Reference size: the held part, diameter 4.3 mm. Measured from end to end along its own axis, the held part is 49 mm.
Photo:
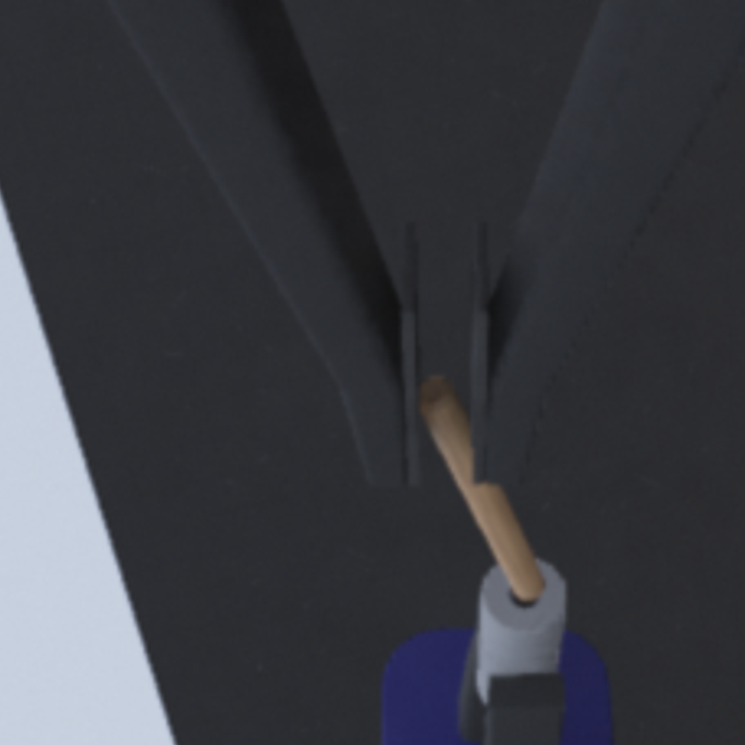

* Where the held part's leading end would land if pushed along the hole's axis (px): [525, 637]
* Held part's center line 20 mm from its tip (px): [496, 518]
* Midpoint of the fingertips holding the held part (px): [445, 442]
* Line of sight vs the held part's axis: 28°
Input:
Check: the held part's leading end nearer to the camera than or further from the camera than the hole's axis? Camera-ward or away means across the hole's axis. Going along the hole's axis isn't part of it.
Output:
Nearer
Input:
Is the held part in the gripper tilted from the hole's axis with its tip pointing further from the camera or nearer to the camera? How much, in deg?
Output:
3° further
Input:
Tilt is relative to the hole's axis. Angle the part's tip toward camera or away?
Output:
toward
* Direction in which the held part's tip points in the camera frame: [0.23, 0.44, 0.87]
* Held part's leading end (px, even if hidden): [530, 587]
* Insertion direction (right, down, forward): [-0.03, 0.46, 0.89]
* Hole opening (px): [524, 594]
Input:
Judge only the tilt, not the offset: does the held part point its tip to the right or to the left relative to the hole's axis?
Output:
Right
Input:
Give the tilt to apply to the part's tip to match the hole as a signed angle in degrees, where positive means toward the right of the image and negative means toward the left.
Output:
-15°
